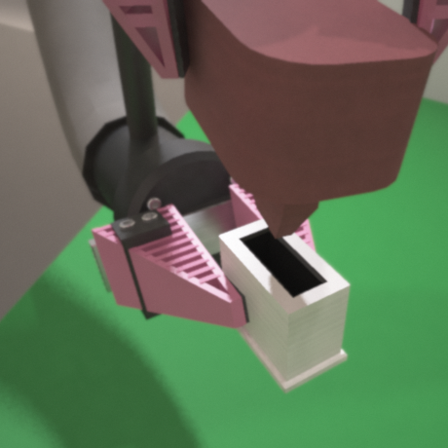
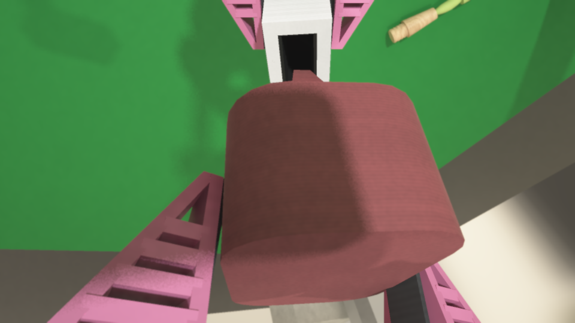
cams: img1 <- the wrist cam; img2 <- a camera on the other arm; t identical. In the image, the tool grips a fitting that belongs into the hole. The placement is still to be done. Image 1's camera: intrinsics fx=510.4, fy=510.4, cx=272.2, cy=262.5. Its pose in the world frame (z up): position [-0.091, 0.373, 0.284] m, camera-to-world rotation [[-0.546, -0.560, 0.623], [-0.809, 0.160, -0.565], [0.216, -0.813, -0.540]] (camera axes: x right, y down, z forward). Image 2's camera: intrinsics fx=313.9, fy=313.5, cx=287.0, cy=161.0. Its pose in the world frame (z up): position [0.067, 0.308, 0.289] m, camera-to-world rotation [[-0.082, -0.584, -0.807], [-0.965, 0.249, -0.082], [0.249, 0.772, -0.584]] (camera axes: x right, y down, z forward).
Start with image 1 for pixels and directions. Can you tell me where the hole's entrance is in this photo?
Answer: (280, 259)
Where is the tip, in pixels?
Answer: (273, 221)
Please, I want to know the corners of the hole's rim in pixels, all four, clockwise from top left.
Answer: (242, 239), (269, 228), (323, 280), (293, 294)
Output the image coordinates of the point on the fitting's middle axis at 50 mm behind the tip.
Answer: (296, 35)
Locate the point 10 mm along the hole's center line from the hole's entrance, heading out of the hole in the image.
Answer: (281, 231)
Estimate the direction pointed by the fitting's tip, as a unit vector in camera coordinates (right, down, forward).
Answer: [-0.09, 0.73, 0.68]
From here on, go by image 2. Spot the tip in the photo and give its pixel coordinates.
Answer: (299, 87)
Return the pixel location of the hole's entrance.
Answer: (299, 74)
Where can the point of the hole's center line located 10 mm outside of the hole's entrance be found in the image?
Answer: (299, 95)
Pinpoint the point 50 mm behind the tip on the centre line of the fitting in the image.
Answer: (319, 252)
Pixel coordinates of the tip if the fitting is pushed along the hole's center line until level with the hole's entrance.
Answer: (298, 65)
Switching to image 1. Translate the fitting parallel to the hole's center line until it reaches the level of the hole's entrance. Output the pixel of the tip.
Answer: (273, 251)
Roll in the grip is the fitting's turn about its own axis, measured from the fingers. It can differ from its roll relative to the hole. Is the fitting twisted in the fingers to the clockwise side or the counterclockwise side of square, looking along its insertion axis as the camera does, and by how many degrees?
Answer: the counterclockwise side, 25 degrees
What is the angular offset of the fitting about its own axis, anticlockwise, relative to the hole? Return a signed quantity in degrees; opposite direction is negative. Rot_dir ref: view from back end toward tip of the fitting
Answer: -9
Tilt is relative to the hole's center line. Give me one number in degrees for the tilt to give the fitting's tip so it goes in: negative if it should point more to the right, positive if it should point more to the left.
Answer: -6°
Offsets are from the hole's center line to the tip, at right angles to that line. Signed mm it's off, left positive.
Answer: 2 mm
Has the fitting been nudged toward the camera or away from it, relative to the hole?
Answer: Away from it
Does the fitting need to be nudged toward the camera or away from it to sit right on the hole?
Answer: Toward it
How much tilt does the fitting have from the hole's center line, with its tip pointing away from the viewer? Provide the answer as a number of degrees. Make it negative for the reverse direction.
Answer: +1
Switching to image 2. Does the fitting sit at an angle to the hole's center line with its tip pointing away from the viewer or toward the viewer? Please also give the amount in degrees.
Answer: Toward, 4°
